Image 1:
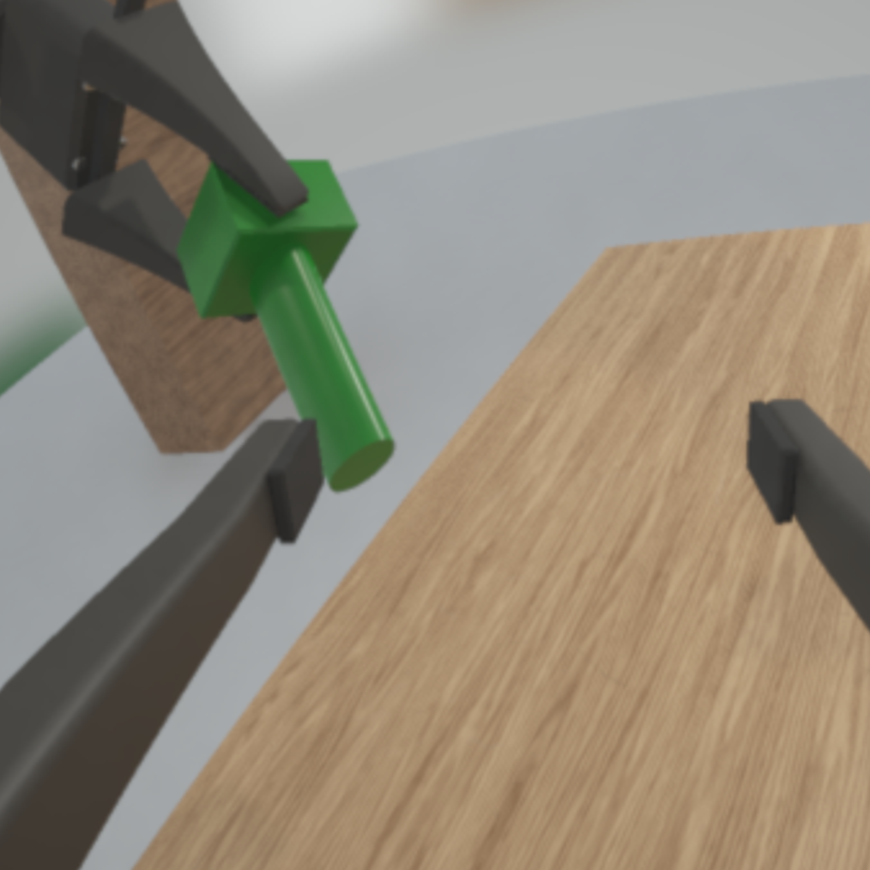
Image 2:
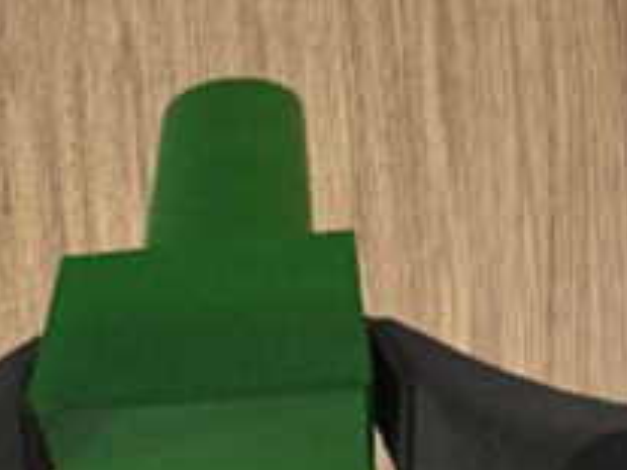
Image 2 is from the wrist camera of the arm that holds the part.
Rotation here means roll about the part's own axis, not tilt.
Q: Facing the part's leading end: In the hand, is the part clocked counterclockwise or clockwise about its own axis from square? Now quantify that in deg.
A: 6 degrees clockwise
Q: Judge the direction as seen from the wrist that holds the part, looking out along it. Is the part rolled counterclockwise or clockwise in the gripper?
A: counterclockwise
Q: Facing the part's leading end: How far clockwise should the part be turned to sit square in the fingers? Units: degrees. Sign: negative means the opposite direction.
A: -6
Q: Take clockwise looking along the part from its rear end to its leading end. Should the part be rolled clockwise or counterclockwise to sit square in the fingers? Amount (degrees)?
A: 6 degrees clockwise
